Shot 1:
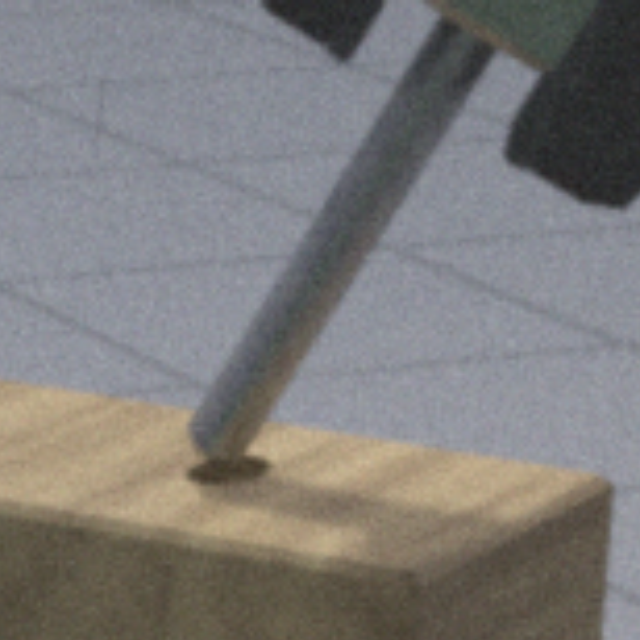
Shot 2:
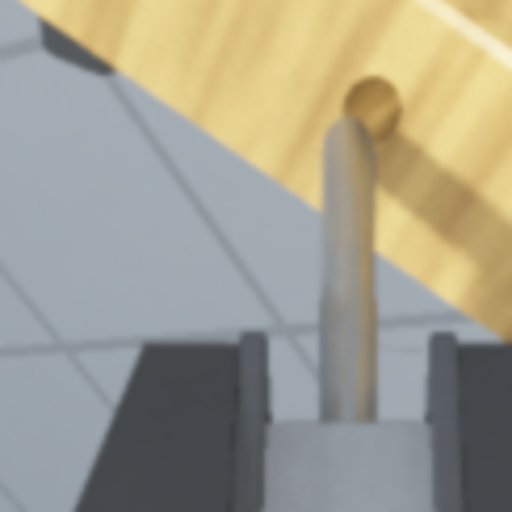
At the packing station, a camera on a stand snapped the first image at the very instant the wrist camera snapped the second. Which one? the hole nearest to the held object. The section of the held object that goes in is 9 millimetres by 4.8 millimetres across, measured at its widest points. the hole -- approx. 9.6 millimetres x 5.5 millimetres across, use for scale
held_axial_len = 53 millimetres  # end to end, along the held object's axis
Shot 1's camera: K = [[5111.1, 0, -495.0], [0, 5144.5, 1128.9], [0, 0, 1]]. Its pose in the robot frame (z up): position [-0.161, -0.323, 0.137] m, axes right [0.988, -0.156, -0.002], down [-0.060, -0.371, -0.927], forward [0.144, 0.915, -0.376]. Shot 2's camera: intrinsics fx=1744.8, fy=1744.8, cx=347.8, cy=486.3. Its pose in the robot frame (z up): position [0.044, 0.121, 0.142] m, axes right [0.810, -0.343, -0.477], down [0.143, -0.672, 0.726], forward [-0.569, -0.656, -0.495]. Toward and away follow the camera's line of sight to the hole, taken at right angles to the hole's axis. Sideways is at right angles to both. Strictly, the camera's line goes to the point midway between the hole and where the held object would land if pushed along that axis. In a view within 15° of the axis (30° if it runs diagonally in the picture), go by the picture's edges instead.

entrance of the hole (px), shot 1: [228, 470]
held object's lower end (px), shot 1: [211, 447]
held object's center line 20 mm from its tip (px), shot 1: [354, 217]
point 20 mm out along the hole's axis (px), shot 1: [242, 204]
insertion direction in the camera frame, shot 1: [0.00, 0.93, 0.38]
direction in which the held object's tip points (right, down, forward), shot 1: [-0.47, 0.78, 0.41]
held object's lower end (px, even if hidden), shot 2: [348, 148]
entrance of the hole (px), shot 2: [371, 111]
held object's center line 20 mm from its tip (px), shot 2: [348, 310]
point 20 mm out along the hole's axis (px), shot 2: [261, 256]
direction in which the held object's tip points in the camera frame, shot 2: [0.00, -0.81, 0.59]
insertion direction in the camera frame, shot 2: [0.48, -0.73, 0.50]
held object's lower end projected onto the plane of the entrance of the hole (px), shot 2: [360, 131]
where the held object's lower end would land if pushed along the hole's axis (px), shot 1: [209, 479]
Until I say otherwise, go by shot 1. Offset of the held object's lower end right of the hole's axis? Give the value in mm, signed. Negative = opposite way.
-1
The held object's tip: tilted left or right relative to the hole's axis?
left
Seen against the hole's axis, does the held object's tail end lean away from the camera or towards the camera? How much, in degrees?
1° towards
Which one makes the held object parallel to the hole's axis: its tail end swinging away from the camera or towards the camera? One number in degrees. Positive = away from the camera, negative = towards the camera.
1
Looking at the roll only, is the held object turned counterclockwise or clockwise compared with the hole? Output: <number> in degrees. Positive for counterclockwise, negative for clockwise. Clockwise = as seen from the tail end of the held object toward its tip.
22
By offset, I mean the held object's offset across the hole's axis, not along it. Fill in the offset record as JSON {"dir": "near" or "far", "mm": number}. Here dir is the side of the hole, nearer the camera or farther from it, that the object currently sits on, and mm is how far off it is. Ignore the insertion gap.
{"dir": "near", "mm": 3}
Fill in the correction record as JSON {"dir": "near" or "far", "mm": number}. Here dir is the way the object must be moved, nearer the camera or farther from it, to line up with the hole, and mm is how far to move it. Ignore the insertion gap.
{"dir": "far", "mm": 3}
